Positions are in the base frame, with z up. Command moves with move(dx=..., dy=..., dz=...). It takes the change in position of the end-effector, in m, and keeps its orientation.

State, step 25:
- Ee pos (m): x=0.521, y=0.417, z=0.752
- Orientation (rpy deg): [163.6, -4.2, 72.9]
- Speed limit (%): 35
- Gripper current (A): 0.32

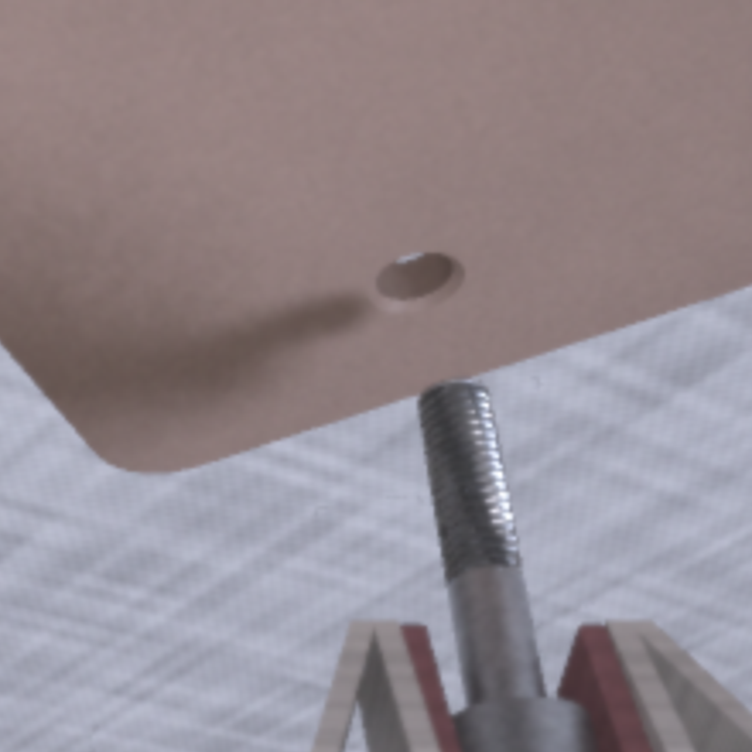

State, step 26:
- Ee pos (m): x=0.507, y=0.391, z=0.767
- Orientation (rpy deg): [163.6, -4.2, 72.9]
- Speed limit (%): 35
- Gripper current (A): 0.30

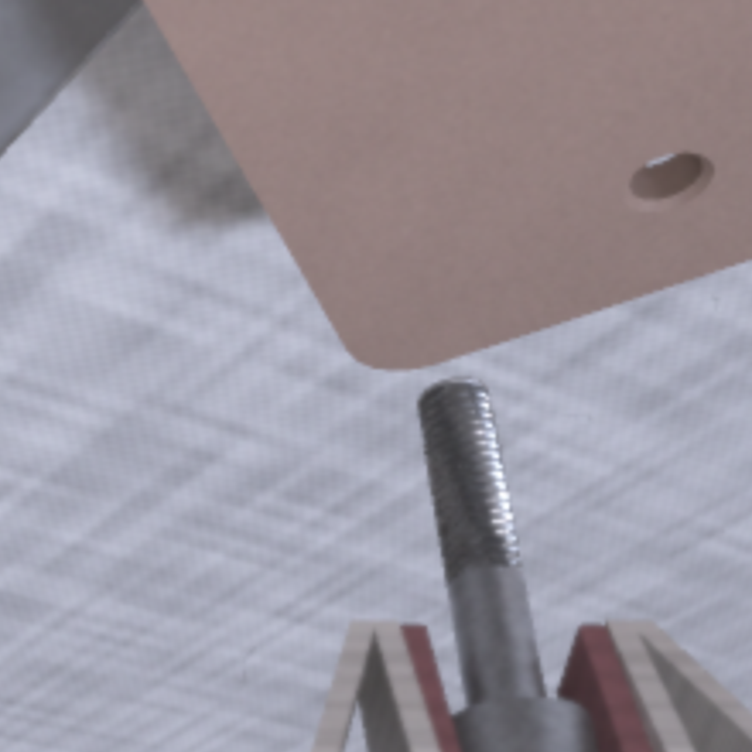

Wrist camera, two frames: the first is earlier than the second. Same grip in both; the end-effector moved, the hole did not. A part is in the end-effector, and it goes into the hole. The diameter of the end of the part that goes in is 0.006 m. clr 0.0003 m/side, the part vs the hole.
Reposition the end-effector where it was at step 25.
move(dx=0.014, dy=0.026, dz=-0.015)
